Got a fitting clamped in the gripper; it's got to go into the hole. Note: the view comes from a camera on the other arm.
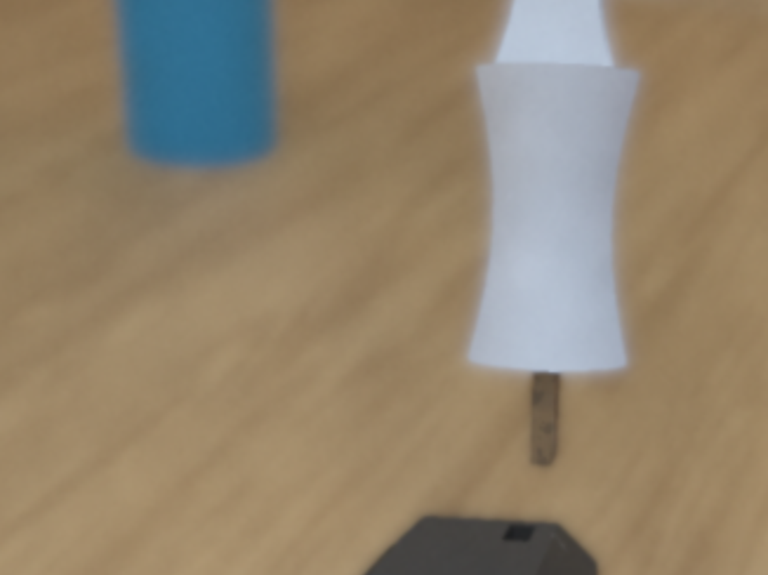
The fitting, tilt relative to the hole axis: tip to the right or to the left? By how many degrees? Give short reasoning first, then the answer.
Tip at [543, 461]
20 mm back along its center line: [557, 89]
If it were straight, that would be at [557, 89]
The difference has a component of 0.0 px to the right
At about 18.77 px/mm, that's 0.0 / 18.77 = 0.0 mm
Its rear end leans asin(0.0 / 20) = 0° that way
Answer: 0 degrees
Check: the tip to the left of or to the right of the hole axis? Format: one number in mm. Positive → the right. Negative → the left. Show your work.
Tip at [543, 461], hole at [519, 532]
Gap along the axis ≈ 4.2 mm
Pushed straight in, it lands at [540, 534]
Its miss has a component of 21.5 px to the right
Scale that way ≈ 17.66 px/mm
Offset = 21.5 / 17.66 = 1.2 mm
Answer: +1.2
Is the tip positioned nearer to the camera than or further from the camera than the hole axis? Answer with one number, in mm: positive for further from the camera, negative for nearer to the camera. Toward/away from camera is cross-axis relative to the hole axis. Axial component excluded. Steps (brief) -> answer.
Tip at [543, 461], hole at [519, 532]
Gap along the axis ≈ 4.2 mm
Pushed straight in, it lands at [540, 534]
Its miss has a component of 0.6 px nearer to the camera
Scale that way ≈ 3.56 px/mm
Offset = 0.6 / 3.56 = 0.2 mm
Answer: -0.2
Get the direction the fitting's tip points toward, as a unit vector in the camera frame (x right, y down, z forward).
[-0.03, 0.97, 0.24]
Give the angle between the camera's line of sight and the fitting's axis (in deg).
81
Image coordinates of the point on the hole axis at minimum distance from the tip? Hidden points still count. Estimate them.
[521, 460]
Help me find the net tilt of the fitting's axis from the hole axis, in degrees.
0
